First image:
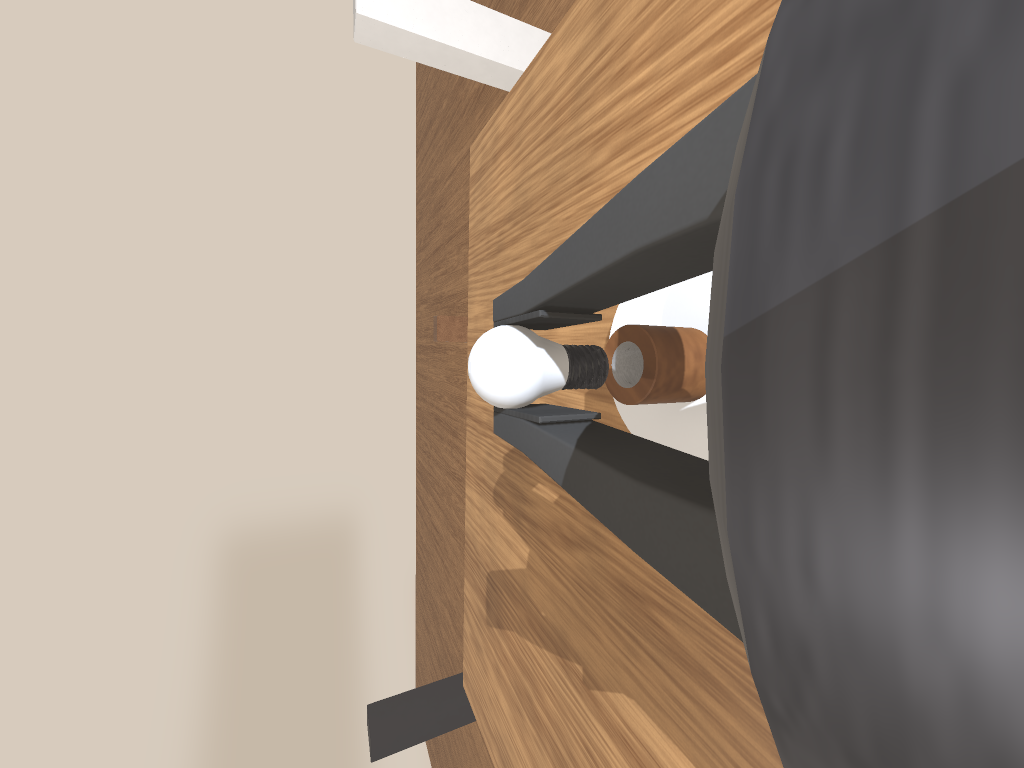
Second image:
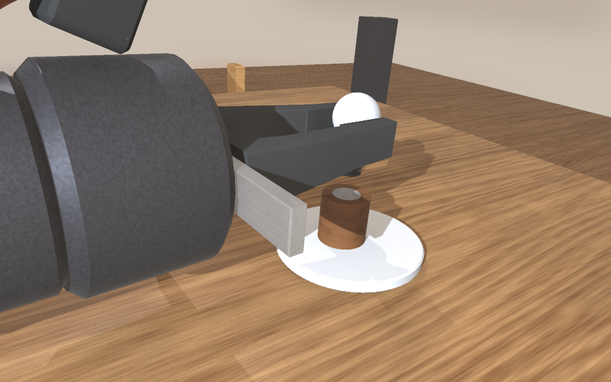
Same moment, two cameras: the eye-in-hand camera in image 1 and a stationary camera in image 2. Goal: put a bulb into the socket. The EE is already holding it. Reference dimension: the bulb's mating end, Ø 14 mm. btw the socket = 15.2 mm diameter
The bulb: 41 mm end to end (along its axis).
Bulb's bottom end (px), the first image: [596, 367]
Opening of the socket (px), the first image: [626, 364]
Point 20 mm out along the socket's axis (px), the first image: [575, 364]
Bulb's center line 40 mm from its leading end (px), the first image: [473, 366]
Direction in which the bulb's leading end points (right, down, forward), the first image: [0.93, -0.01, 0.38]
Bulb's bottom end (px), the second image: [347, 172]
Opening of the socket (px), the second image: [346, 193]
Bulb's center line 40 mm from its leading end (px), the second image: [360, 95]
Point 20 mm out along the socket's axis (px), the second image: [350, 158]
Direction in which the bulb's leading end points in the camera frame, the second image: [-0.11, 0.91, 0.39]
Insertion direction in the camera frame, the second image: [-0.07, 0.91, 0.42]
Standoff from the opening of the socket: 12.1 mm
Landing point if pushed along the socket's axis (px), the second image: [345, 193]
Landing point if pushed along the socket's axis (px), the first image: [626, 367]

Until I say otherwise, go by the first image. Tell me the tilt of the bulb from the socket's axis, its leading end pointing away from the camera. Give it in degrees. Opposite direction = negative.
-3

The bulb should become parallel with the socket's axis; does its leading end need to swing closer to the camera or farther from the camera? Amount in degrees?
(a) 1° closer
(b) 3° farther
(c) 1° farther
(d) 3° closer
b

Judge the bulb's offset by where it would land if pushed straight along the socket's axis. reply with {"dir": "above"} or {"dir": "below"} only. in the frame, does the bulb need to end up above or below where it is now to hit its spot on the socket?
{"dir": "above"}

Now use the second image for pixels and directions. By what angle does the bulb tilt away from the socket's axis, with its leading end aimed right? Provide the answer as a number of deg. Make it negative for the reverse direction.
-2
